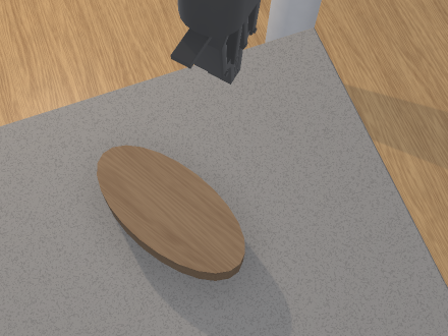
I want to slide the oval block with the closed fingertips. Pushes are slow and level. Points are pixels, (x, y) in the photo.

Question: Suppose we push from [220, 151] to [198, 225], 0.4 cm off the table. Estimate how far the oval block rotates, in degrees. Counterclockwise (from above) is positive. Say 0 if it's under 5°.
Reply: -30
